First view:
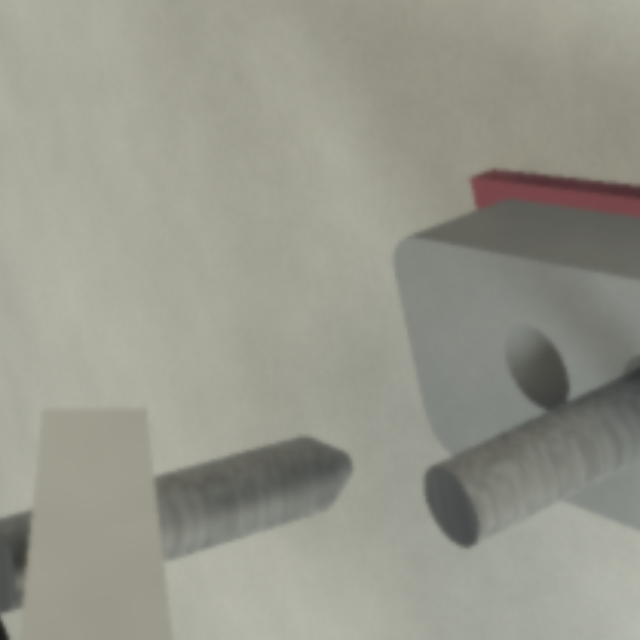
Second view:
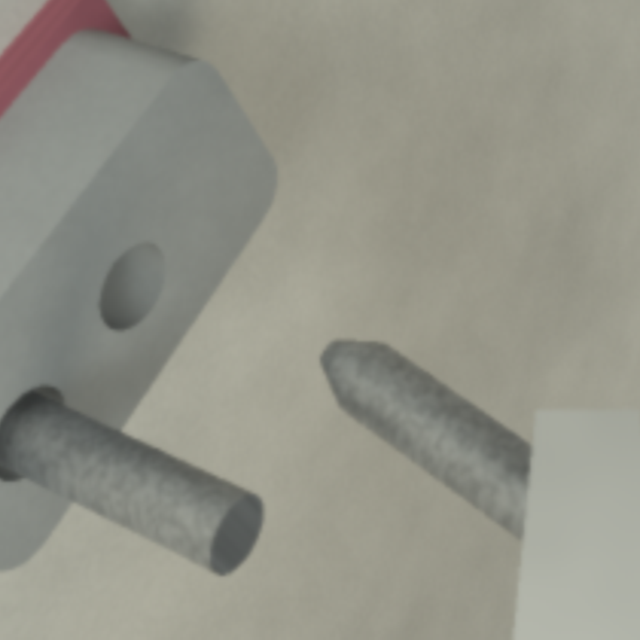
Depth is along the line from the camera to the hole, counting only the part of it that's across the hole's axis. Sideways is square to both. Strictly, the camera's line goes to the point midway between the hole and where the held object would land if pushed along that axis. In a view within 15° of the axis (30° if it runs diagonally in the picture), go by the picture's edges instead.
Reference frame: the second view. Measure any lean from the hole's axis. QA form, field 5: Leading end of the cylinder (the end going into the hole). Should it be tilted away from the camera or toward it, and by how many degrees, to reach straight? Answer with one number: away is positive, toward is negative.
8°
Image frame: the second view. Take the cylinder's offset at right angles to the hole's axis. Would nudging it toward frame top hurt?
Yes
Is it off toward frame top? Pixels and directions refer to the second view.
Yes
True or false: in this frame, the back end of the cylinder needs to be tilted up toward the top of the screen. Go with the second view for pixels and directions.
True
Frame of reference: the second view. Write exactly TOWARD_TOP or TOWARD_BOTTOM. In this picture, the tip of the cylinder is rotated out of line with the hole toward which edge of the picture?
TOWARD_TOP
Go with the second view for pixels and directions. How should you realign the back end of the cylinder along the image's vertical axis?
Tilt it up
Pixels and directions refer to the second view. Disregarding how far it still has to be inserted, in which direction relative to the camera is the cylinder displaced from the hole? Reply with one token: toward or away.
toward
